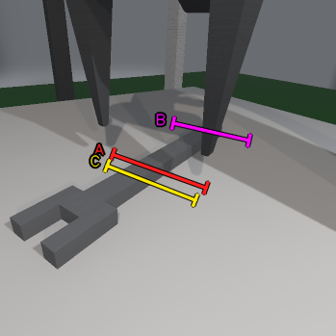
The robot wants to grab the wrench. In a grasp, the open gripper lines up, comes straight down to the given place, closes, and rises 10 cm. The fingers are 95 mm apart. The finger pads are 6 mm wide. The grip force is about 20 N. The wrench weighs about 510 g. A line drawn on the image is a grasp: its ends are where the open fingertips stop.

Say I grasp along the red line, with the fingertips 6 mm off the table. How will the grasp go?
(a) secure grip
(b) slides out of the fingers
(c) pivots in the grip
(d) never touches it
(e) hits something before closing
a
